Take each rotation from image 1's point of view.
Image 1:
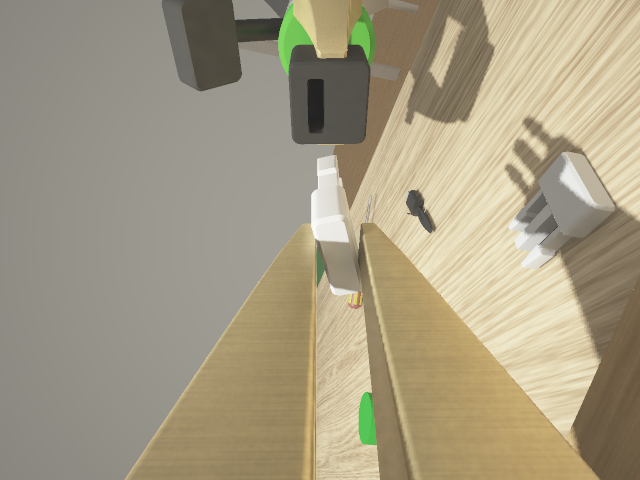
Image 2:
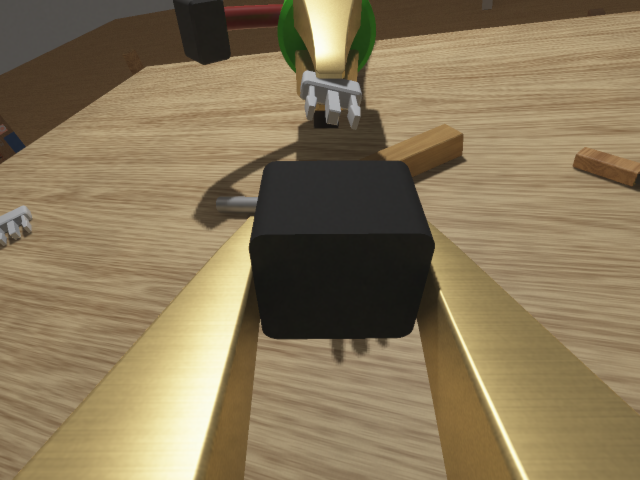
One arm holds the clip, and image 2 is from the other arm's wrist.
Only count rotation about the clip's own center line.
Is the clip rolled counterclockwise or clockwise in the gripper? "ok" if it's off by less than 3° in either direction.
Counterclockwise

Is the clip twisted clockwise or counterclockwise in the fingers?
Counterclockwise

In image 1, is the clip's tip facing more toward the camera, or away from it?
Away
